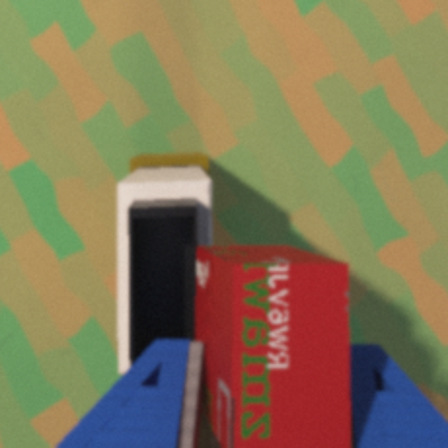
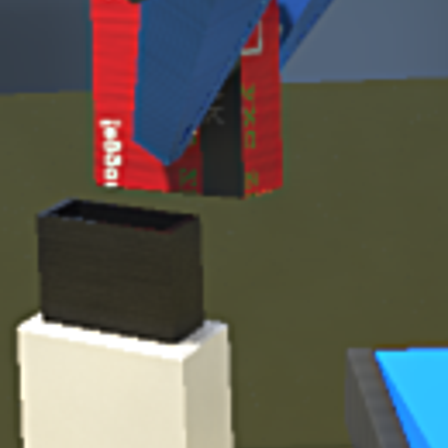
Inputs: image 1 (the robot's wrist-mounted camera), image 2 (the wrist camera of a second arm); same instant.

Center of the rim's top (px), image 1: [163, 293]
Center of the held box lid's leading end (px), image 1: [241, 346]
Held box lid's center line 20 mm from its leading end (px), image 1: [269, 374]
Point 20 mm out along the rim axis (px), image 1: [161, 319]
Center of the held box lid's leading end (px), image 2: [188, 186]
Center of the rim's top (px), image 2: [117, 214]
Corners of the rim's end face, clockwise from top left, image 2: [36, 214], [68, 197], [200, 215], [170, 233]
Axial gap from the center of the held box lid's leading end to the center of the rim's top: 2.7 mm
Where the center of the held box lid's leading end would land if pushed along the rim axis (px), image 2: [189, 202]
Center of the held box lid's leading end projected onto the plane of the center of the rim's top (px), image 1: [240, 342]
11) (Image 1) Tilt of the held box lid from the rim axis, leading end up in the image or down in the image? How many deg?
Down, 3 degrees
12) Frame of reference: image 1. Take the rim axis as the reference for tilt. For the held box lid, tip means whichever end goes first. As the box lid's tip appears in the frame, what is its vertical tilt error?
Tip tilted down
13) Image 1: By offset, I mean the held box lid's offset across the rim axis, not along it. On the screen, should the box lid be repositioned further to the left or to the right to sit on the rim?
It should be repositioned further to the left.
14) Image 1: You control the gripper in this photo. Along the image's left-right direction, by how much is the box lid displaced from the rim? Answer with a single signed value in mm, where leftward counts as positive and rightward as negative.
-11.3 mm
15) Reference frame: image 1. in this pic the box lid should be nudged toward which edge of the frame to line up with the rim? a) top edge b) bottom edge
a
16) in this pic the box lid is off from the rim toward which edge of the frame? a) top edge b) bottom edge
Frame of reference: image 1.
b
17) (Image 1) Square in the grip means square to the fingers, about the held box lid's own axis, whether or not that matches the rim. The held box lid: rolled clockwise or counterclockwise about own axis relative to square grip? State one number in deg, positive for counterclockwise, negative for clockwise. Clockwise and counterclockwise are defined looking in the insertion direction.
1
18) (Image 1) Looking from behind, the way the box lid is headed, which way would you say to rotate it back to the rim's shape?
Counterclockwise.
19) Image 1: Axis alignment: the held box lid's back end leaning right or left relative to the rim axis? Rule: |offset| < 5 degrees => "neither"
Right
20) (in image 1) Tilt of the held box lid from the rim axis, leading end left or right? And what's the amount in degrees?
Left, 6 degrees
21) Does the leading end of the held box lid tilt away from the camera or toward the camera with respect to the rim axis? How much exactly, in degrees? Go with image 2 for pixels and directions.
Toward, 7 degrees
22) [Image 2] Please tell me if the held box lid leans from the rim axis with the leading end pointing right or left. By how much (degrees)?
Left, 1 degree
